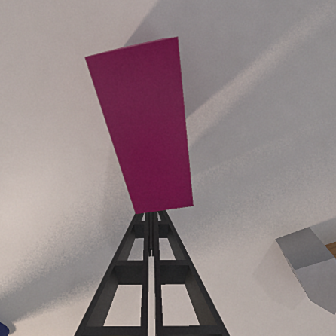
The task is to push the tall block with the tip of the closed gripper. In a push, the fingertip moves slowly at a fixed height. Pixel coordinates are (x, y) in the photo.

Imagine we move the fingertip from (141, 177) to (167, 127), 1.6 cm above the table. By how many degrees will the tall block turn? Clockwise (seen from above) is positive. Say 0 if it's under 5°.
-11
